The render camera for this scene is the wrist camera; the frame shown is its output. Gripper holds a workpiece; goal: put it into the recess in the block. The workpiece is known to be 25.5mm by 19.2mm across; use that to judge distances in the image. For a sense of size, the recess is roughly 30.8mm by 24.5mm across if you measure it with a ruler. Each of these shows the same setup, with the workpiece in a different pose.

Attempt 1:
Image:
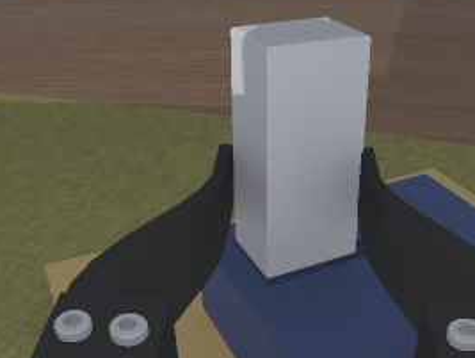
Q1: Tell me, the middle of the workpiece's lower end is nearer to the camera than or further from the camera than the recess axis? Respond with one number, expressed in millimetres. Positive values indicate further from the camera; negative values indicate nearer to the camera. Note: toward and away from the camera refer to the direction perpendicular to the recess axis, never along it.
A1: -1.4

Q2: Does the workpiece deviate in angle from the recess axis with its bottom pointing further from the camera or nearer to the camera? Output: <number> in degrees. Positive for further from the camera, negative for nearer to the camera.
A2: 0

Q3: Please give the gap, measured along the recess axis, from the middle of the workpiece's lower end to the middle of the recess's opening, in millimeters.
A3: 0.2

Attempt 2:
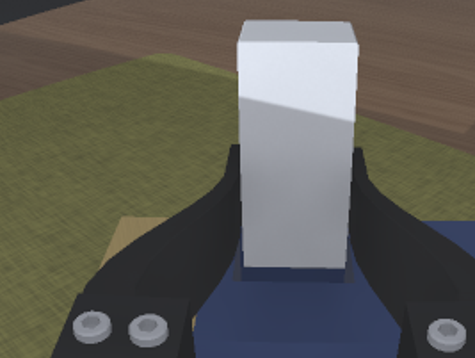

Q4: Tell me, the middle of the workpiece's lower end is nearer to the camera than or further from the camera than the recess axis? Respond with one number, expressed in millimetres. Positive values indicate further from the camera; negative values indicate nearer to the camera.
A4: 0.2

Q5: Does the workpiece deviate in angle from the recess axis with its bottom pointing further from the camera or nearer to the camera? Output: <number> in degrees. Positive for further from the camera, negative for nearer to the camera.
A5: 0

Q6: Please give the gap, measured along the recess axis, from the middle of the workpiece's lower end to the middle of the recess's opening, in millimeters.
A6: 2.2

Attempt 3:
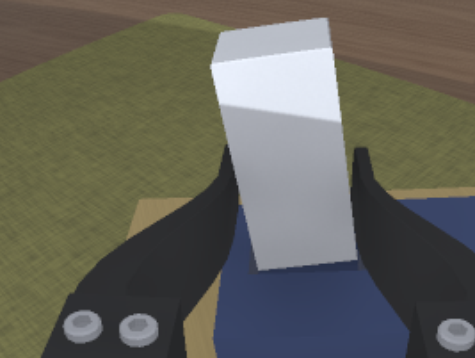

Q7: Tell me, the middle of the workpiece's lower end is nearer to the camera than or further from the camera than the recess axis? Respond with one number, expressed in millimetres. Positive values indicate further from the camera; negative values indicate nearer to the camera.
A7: -3.4

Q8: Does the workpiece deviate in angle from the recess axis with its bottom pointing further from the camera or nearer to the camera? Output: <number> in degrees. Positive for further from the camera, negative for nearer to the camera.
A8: 0

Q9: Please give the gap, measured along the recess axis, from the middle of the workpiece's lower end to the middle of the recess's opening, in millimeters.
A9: 2.7

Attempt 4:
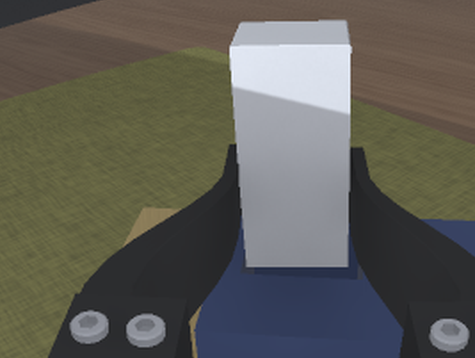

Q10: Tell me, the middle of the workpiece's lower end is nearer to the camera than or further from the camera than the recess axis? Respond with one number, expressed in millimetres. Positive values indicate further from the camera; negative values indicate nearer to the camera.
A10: 0.2

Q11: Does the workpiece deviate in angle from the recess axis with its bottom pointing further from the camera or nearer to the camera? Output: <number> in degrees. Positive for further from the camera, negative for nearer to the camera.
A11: 1

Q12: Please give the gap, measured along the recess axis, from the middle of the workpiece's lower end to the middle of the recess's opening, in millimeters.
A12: 0.8

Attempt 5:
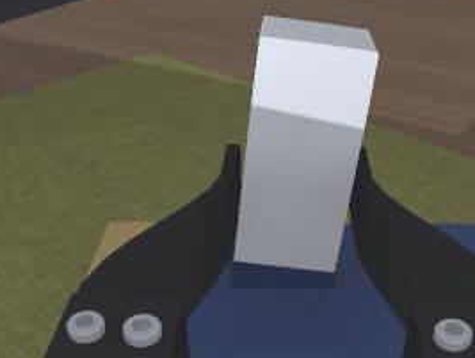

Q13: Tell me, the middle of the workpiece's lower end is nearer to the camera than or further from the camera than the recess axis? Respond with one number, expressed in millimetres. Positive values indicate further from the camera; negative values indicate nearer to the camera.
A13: 3.3

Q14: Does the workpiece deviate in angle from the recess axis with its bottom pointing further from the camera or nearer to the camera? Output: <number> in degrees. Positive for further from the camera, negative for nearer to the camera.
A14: 0

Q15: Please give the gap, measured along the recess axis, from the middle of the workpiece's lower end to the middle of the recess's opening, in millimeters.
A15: 2.0

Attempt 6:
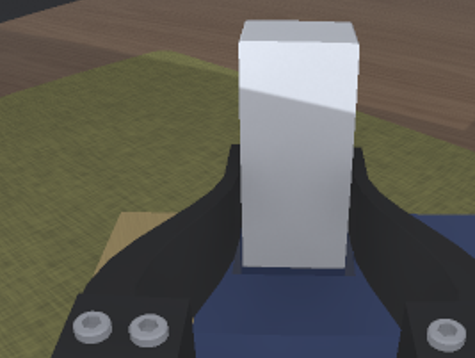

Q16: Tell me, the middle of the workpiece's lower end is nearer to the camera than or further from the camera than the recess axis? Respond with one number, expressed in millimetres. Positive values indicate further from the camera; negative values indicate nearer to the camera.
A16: 0.0

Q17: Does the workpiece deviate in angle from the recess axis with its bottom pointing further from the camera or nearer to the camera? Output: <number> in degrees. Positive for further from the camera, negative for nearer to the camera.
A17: 0

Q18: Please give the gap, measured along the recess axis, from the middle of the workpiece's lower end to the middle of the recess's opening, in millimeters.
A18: 0.1

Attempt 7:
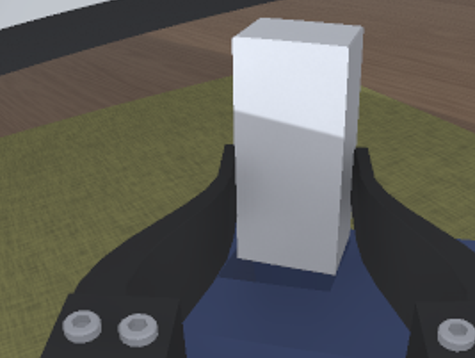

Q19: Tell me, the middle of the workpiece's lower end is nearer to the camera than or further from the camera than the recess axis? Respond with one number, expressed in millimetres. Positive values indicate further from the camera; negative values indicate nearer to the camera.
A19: -2.4

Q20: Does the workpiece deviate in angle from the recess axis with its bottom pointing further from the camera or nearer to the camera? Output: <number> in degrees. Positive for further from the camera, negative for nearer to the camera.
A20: 2

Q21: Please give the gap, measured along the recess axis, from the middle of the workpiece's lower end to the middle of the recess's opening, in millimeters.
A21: 4.9

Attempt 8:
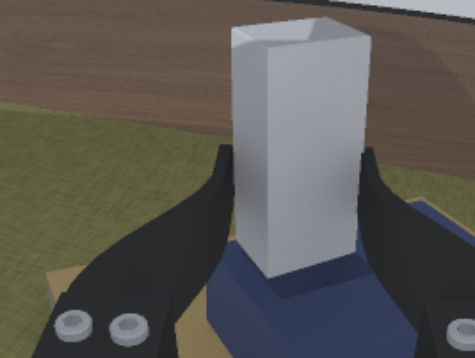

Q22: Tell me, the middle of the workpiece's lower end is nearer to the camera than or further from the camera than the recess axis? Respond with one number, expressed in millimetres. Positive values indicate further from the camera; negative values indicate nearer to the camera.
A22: -5.2

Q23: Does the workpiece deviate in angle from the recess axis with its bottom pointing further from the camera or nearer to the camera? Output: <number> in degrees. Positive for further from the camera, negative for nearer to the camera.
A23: 3

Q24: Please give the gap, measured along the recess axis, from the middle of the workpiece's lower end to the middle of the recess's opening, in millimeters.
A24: 7.5
